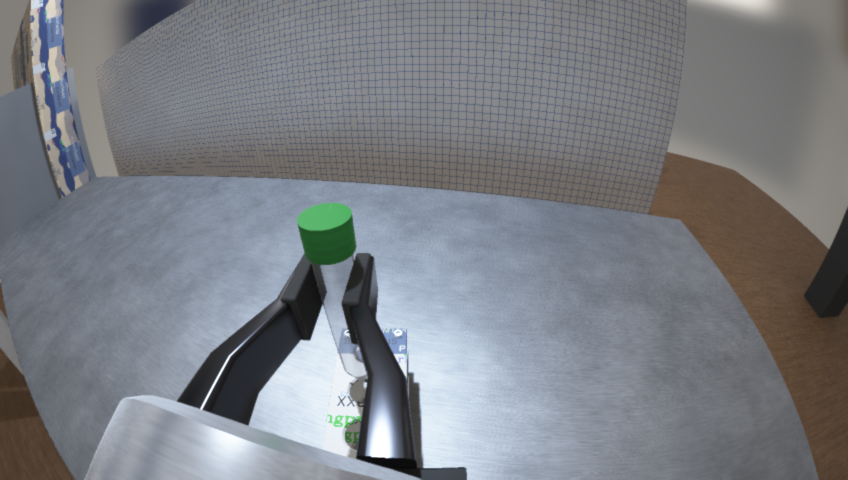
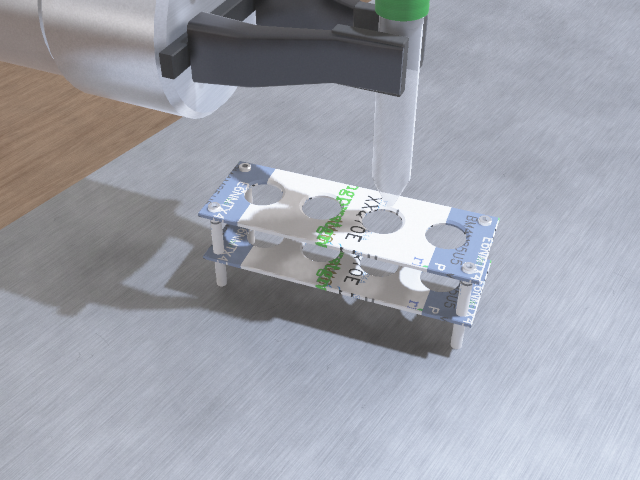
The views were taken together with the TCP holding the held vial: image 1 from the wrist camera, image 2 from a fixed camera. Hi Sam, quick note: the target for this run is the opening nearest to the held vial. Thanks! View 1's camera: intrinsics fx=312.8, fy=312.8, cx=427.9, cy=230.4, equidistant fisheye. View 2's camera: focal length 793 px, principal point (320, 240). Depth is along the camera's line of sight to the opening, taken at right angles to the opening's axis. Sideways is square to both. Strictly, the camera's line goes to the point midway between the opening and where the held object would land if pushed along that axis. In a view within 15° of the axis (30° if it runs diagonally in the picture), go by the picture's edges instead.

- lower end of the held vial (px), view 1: (362, 377)
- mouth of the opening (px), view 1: (364, 390)
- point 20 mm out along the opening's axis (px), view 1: (358, 371)
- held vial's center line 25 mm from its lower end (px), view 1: (354, 352)
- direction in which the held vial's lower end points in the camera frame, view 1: [-0.01, 0.85, 0.53]
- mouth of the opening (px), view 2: (382, 219)
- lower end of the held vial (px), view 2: (389, 203)
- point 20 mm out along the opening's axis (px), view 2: (385, 182)
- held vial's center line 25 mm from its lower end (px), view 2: (392, 155)
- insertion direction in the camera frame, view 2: [0.00, 0.77, 0.64]
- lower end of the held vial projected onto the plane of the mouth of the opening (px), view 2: (388, 220)
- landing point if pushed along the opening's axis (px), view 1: (364, 386)
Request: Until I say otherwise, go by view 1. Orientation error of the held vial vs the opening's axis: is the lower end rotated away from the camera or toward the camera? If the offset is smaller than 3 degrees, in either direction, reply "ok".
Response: ok
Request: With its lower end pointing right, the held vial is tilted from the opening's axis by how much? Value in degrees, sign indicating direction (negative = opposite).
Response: 0
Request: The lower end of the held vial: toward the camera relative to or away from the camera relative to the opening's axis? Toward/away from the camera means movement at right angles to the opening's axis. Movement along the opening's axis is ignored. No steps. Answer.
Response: away
